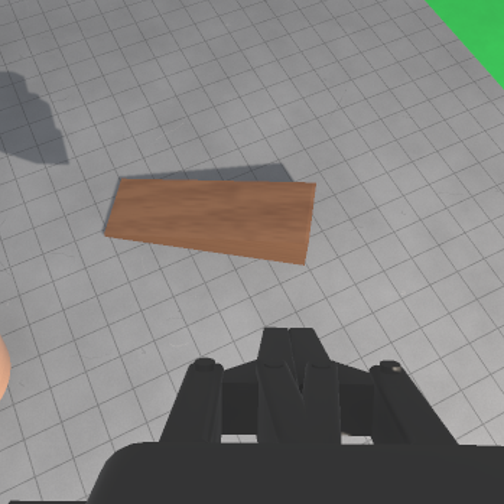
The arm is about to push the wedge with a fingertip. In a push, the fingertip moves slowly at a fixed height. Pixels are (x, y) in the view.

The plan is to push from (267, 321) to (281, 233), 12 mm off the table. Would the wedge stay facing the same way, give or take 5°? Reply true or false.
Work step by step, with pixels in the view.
In the view, it goes mostly up.
The center of mass is at (236, 217).
The push's line passes right of the center of mass.
Pushing up, right of the center of mass, turns it counterclockwise.
Answer: false
